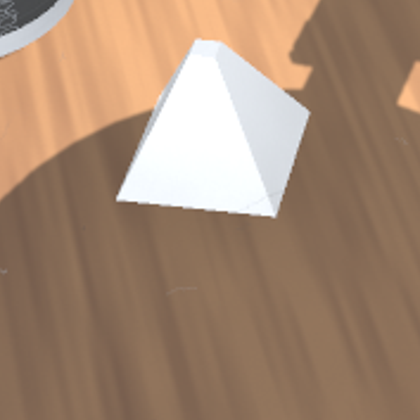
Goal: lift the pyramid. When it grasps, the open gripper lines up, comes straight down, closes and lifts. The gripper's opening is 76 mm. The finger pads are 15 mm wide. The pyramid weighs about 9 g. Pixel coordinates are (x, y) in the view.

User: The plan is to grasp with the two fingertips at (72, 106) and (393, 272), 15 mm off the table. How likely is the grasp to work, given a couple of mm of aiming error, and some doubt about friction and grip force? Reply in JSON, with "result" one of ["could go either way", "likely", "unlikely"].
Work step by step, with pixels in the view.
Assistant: Way in: clear.
The fingers overlap it by 1 mm from their tips.
They only catch its edge, so the first finger pushes it aside.
Answer: {"result": "unlikely"}
